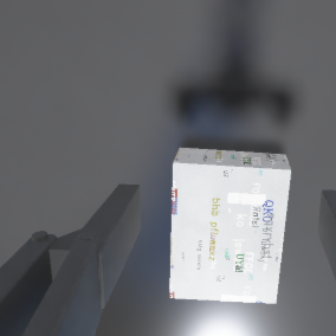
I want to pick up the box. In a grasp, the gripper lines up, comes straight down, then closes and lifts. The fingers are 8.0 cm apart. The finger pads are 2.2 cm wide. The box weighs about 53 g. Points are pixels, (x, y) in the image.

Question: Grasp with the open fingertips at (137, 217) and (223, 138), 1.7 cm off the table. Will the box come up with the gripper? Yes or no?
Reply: No
